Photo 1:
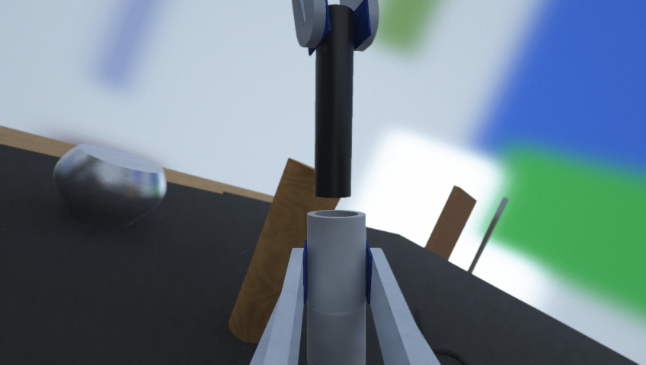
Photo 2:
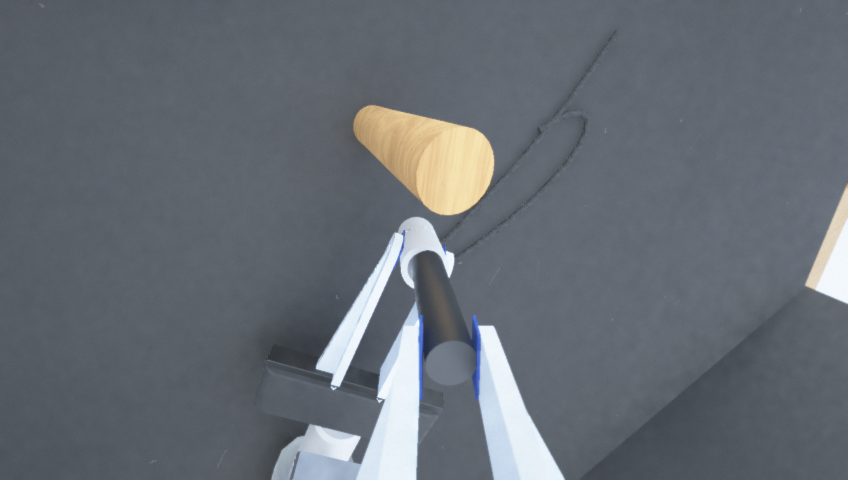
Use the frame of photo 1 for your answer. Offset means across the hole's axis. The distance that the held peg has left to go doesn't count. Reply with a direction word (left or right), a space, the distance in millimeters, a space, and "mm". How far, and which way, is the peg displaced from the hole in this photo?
left 1.6 mm
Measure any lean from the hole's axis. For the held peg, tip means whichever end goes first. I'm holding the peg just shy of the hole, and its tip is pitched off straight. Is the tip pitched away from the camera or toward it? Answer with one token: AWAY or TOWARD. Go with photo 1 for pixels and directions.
AWAY
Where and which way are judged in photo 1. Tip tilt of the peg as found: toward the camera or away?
As found, the tip is tilted 2.3° away from the camera.
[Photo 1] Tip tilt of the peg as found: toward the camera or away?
As found, the tip is tilted 2.3° away from the camera.
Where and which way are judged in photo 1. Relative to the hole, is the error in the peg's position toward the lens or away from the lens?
Away from the lens
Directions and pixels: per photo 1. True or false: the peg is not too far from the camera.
False
